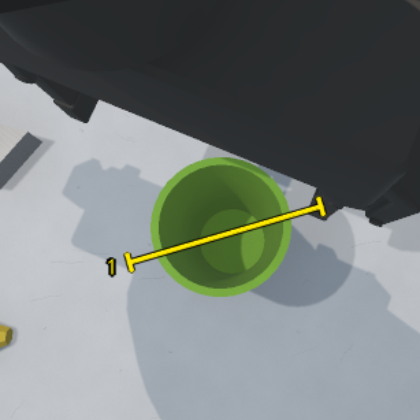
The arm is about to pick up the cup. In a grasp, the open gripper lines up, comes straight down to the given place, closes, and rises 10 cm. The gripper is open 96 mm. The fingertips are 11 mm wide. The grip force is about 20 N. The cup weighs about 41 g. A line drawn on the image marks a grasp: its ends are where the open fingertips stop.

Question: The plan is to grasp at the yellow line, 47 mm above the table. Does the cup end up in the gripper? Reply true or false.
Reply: true
